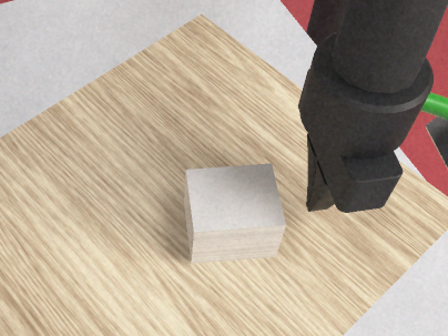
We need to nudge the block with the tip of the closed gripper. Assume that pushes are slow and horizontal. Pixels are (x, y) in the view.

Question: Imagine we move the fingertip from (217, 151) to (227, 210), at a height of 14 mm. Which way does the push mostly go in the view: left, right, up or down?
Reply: down

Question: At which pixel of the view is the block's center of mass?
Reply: (231, 213)

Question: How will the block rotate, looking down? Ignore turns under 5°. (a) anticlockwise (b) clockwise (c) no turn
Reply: c
